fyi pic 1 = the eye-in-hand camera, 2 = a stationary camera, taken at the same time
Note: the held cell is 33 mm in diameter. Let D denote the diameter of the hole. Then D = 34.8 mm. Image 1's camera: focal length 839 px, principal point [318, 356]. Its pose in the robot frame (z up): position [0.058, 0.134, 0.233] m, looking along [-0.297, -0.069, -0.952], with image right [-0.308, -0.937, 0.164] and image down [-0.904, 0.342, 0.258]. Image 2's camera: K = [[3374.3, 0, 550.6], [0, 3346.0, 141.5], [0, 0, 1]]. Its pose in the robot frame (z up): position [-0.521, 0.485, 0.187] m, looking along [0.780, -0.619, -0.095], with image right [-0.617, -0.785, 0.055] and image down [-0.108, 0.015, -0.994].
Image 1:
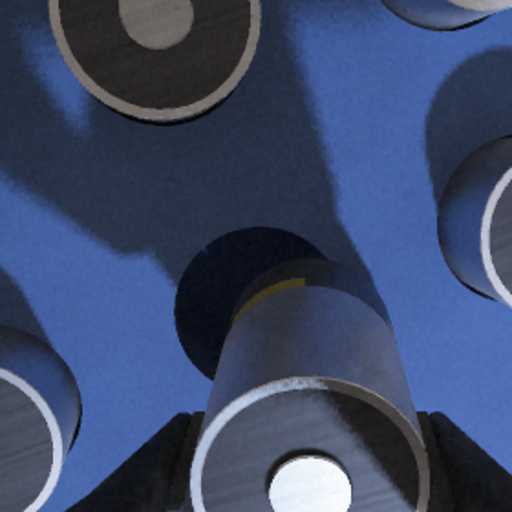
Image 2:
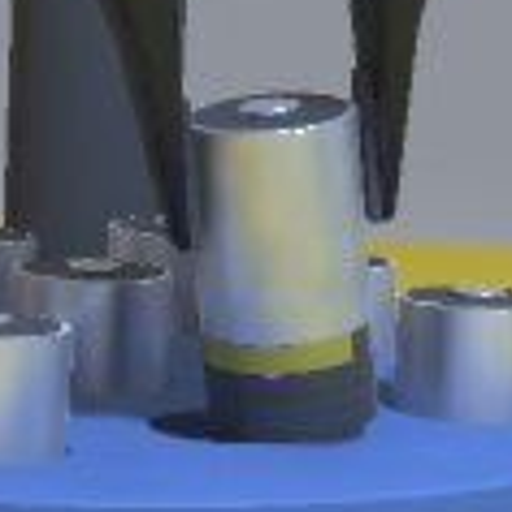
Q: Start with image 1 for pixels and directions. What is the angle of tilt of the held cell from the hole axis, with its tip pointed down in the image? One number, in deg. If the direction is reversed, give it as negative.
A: -6
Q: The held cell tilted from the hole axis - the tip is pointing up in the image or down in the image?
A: Up
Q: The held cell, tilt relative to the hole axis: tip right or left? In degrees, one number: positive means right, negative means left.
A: 9
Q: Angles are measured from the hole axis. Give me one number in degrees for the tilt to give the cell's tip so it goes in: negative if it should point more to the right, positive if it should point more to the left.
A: +9°
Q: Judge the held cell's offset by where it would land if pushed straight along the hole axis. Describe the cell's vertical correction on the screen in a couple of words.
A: Move it up
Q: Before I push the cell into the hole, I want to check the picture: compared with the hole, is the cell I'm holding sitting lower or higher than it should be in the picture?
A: lower
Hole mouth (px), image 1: [260, 312]
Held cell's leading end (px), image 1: [310, 336]
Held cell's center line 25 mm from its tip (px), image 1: [310, 384]
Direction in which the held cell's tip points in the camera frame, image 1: [-0.01, -0.36, 0.93]
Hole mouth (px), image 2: [237, 426]
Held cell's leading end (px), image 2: [293, 415]
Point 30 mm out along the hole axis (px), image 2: [244, 274]
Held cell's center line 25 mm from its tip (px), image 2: [283, 292]
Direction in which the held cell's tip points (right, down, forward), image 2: [0.05, 0.97, 0.25]
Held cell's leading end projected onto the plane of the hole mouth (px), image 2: [292, 430]
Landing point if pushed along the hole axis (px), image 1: [308, 333]
